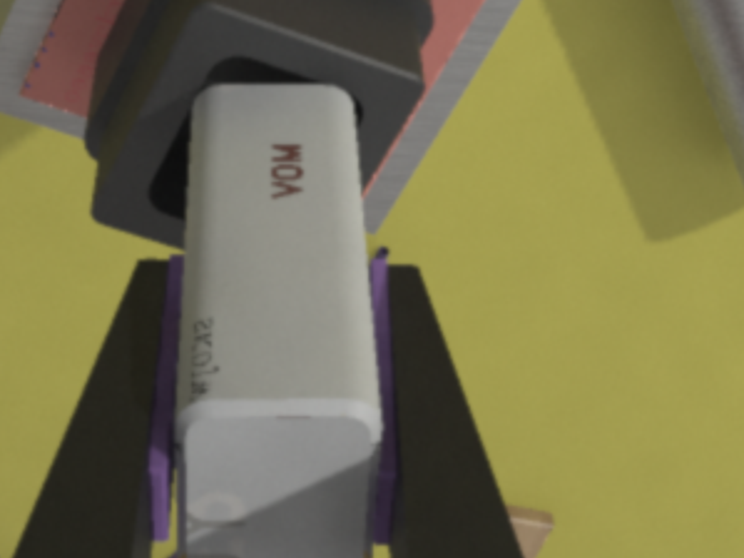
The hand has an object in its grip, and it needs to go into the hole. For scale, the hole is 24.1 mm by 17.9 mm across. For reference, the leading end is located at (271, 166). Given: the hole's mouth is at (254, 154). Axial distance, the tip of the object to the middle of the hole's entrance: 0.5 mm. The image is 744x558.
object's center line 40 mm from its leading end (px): (276, 467)
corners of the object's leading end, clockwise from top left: (201, 86), (345, 87), (338, 240), (202, 241)
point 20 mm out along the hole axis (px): (251, 290)
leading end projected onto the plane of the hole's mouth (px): (271, 162)
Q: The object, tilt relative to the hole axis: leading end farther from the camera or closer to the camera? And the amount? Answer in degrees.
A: farther, 2°
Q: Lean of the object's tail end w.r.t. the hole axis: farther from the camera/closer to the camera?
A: closer
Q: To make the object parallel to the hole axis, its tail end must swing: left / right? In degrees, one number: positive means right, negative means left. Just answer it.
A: -1
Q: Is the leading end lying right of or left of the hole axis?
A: right
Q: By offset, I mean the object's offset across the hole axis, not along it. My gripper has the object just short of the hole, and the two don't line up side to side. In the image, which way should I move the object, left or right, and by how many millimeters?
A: Left, 2.0 mm
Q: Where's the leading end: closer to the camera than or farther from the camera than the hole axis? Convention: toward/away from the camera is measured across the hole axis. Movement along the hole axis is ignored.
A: farther
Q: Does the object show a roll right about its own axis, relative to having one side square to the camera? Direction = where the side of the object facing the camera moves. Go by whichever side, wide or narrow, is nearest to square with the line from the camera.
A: yes
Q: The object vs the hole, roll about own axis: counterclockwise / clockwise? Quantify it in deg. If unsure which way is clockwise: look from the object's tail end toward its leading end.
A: counterclockwise, 23°
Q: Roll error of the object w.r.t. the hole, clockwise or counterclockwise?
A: counterclockwise
